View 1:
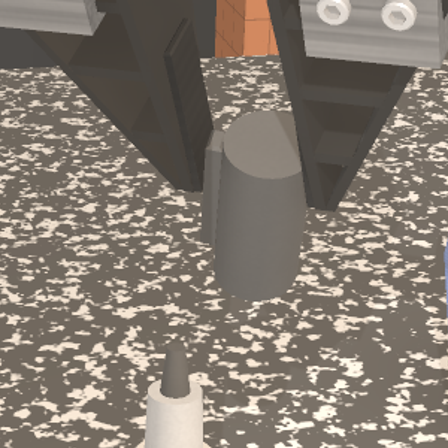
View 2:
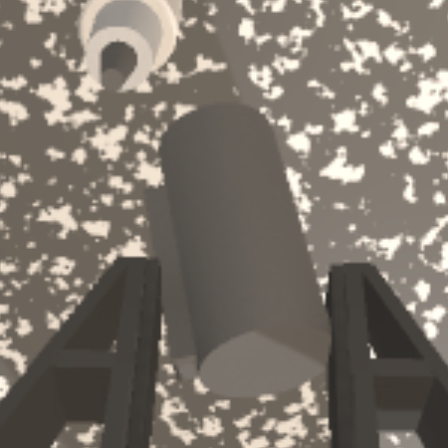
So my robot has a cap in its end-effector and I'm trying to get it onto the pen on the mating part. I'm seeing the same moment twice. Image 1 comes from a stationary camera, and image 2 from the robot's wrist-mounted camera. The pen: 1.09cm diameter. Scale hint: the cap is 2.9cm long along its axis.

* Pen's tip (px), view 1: [176, 347]
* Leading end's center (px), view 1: [255, 269]
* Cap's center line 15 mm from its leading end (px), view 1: [262, 208]
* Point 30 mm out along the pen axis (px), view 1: [179, 184]
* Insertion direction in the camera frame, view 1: [0.00, 0.85, 0.52]
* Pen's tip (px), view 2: [111, 80]
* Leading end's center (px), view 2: [216, 142]
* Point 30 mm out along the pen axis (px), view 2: [79, 178]
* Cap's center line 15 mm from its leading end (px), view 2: [240, 245]
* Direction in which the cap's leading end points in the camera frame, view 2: [-0.19, -0.73, 0.65]
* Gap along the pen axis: 17.9 mm
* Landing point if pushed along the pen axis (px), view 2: [217, 88]
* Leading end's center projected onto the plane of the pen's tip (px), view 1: [250, 365]

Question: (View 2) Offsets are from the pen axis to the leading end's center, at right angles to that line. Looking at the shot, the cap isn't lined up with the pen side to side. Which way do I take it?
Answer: Left

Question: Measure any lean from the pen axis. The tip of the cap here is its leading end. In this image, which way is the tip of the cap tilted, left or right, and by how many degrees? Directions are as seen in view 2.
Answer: Left, 15 degrees

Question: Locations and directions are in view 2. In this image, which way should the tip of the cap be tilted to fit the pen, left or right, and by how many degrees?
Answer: Right, 15 degrees

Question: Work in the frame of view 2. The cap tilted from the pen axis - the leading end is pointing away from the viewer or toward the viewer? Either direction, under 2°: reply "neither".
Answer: Toward

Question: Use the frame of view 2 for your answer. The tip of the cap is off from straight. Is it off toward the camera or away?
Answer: toward

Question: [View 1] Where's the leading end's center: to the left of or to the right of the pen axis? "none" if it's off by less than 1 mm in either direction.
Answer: Right

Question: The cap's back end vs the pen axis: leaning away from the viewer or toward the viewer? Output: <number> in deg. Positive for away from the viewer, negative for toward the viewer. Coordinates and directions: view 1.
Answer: -26
